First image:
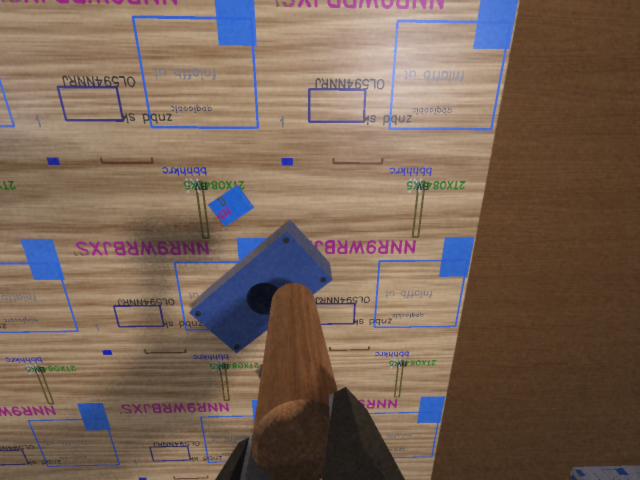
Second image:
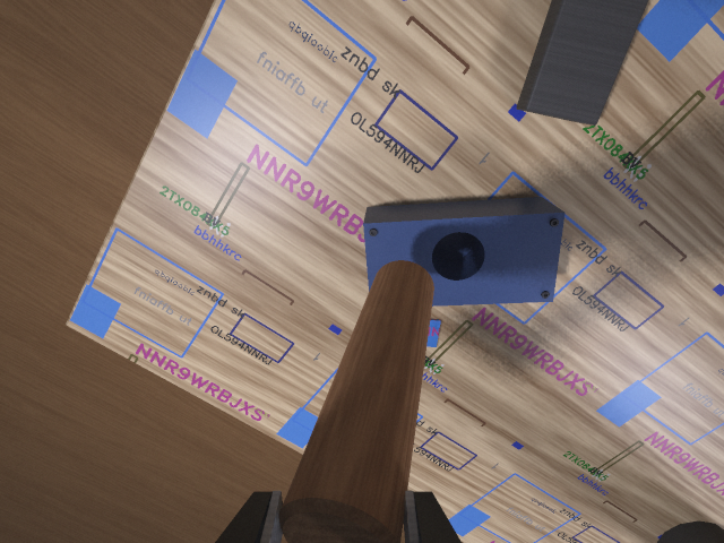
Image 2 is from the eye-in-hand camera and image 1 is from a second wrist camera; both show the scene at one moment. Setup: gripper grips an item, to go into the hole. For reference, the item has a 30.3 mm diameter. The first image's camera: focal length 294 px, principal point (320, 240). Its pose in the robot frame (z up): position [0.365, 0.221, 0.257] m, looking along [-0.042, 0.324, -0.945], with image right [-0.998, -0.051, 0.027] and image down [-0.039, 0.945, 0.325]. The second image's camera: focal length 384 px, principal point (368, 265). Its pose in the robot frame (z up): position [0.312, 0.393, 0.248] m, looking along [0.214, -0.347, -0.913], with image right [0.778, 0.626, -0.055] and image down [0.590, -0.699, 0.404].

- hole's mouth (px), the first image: (264, 299)
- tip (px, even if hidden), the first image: (293, 302)
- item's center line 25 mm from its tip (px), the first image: (294, 317)
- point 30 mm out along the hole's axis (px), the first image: (259, 319)
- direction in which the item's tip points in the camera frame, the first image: [-0.11, -0.16, 0.98]
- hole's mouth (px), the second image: (458, 256)
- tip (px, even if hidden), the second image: (404, 285)
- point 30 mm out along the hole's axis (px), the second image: (467, 279)
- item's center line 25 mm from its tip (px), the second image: (396, 313)
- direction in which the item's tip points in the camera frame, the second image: [0.22, -0.47, 0.85]
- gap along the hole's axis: 38.9 mm
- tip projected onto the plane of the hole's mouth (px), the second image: (402, 255)
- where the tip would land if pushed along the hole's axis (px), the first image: (296, 278)
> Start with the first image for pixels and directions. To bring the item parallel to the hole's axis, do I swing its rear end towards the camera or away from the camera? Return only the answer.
away
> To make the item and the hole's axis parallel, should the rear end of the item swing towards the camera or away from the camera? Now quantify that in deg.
10° away
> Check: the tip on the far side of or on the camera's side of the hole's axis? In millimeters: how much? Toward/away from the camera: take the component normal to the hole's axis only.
24.8 mm to the camera's side
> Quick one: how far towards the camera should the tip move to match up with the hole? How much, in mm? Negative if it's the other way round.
-24.8
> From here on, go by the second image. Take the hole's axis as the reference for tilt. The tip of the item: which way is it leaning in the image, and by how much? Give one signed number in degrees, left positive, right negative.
-10°
